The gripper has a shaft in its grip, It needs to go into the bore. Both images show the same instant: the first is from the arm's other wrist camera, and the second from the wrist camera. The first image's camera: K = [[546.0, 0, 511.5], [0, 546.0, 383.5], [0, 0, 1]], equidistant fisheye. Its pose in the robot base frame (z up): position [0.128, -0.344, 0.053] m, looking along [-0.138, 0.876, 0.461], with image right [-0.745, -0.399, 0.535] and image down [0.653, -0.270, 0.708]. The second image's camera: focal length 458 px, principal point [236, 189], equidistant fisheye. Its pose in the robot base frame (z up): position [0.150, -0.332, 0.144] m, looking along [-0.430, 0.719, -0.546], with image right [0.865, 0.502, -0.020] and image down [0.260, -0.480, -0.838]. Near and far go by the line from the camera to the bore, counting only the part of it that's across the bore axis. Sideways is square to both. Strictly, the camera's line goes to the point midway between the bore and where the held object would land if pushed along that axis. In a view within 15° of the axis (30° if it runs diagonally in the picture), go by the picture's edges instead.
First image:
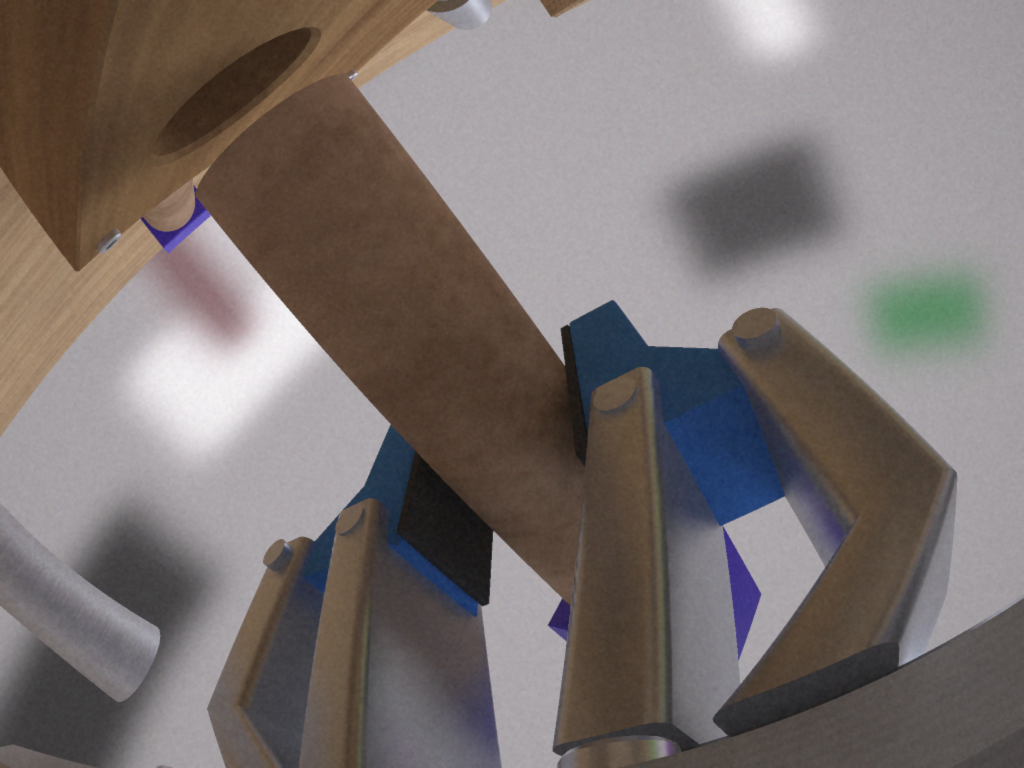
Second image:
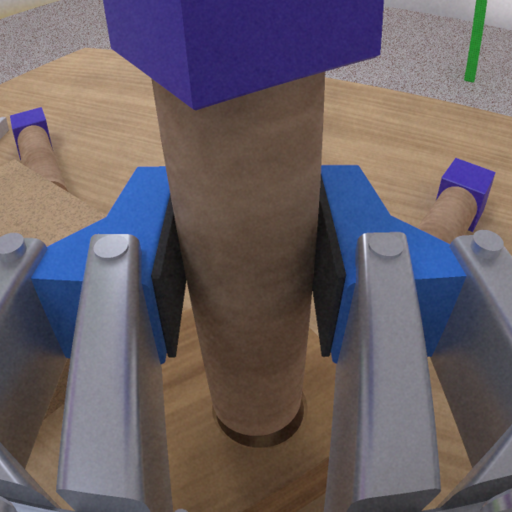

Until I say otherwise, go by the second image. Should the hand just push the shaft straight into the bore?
Not yet. Swing the shaft's back end 2.0° right and 3.1° farther from the camera, pivoting on its leading end. Shift the shaft 0.9 mm right and 0.6 mm farther from the camera. Then slide it straight in.
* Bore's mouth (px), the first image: [235, 96]
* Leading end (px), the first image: [272, 136]
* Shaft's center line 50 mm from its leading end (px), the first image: [517, 439]
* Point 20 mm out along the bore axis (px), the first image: [332, 223]
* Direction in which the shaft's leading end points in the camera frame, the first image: [-0.56, -0.72, -0.41]
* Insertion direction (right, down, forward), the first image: [-0.54, -0.71, -0.46]
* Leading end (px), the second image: [256, 396]
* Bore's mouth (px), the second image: [259, 407]
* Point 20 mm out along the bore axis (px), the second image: [261, 365]
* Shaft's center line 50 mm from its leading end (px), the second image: [248, 253]
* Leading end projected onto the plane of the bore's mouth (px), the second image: [256, 409]
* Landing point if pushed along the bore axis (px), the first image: [238, 91]
